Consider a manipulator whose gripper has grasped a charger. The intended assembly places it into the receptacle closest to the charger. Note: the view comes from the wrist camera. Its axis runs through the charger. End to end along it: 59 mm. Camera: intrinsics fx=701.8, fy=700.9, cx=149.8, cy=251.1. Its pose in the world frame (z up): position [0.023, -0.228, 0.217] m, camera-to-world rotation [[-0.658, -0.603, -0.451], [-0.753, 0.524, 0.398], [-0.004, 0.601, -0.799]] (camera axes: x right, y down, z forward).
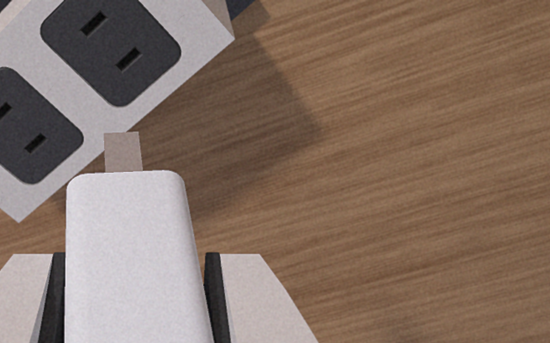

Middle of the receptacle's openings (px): (111, 42)
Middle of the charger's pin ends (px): (121, 163)
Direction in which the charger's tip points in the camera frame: [-0.08, -0.68, 0.73]
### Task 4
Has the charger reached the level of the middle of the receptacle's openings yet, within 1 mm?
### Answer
No
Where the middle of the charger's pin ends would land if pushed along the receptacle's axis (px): (130, 44)
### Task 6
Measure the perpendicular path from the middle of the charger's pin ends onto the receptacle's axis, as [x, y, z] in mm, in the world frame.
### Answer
[3.6, 3.4, 0.0]
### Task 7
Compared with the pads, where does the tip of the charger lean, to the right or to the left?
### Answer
Left
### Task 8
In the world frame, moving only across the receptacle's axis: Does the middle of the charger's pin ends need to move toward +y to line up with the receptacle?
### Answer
Yes
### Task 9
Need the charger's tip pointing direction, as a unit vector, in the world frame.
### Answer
[0.13, -0.01, -0.99]
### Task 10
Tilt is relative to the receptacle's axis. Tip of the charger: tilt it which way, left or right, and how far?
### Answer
5° to the right
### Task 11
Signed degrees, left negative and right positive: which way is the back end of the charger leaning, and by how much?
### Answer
+5°
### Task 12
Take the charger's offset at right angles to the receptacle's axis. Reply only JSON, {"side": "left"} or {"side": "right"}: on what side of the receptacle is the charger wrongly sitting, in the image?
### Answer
{"side": "right"}
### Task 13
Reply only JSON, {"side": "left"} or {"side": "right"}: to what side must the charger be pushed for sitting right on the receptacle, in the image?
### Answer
{"side": "left"}
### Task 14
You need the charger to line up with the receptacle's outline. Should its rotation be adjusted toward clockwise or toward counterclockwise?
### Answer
It should be adjusted toward counterclockwise.
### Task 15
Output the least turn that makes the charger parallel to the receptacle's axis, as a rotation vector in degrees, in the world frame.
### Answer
[0, 8, 0]
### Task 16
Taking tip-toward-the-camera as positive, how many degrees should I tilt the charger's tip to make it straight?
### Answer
-6 degrees
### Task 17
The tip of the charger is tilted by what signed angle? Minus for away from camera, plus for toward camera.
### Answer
+6°
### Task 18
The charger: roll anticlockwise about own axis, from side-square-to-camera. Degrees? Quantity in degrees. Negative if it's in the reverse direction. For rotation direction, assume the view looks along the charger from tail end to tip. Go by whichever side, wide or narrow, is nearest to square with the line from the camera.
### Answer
-2
